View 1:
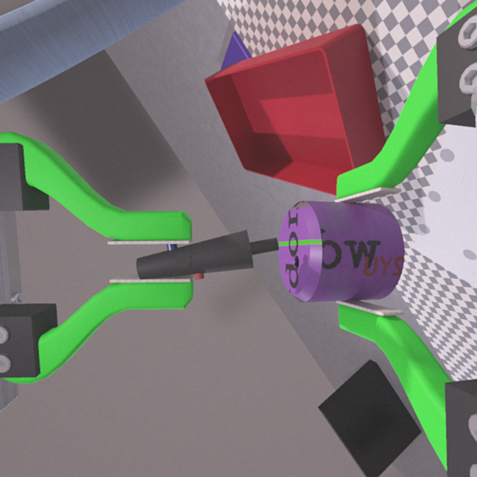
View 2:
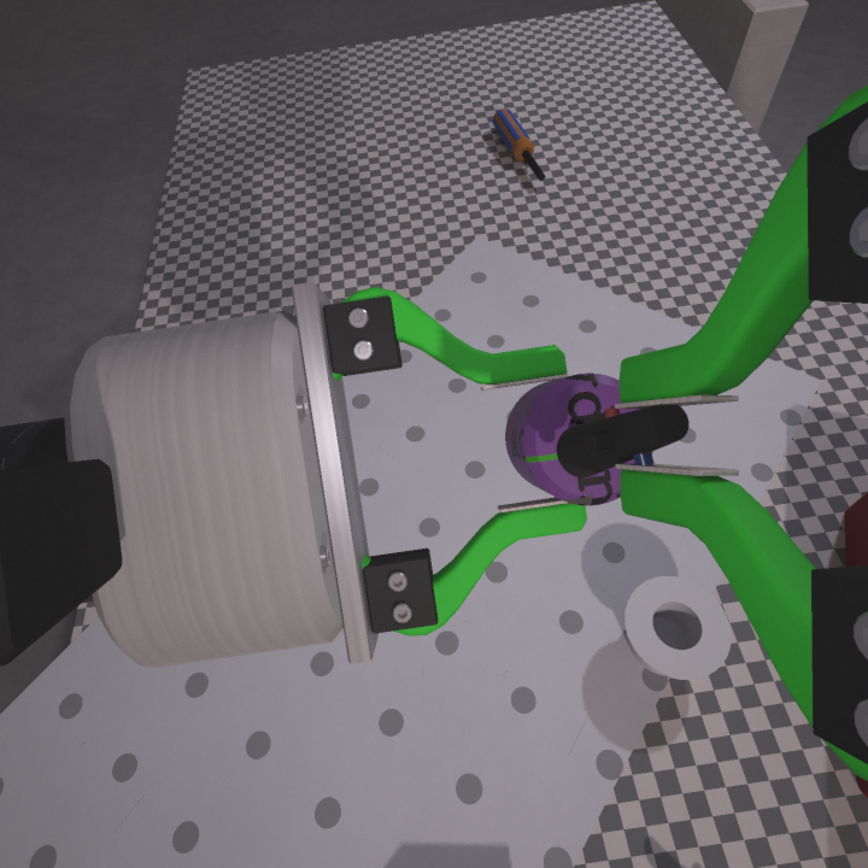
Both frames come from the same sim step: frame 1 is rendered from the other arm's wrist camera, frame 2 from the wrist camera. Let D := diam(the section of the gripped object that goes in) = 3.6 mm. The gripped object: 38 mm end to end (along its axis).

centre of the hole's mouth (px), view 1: [296, 262]
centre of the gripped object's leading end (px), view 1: [277, 243]
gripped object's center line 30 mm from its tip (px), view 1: [169, 263]
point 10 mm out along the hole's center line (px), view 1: [263, 262]
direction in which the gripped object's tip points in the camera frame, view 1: [0.98, -0.18, 0.02]
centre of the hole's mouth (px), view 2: [577, 427]
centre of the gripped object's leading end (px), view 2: [565, 456]
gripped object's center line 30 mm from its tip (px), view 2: [641, 431]
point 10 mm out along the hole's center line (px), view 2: [591, 428]
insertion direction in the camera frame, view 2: [-0.05, -0.03, 1.00]
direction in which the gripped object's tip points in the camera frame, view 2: [-0.20, 0.17, 0.96]
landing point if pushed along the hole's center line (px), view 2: [556, 454]
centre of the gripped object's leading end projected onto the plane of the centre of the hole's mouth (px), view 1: [303, 244]
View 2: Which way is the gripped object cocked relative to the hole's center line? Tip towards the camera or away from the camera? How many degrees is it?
towards, 7.3°
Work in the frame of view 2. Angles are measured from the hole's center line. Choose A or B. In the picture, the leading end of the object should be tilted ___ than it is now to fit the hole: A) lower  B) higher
B
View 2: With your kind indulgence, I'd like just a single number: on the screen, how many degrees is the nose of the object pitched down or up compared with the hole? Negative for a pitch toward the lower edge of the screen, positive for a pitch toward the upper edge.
-12.8°
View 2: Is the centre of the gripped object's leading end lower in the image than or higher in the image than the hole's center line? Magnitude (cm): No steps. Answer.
lower, 0.67 cm
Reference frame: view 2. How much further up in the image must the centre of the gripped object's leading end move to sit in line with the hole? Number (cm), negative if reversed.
0.67
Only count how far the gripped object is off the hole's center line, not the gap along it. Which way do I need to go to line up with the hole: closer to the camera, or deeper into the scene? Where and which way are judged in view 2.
Deeper into the scene.
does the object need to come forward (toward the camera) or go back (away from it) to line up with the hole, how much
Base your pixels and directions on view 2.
back, 3.9 mm
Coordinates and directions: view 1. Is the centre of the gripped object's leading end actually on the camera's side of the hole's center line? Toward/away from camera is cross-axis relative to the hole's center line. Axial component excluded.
yes
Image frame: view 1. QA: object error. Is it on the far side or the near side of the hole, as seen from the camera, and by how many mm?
Near side, 5.6 mm
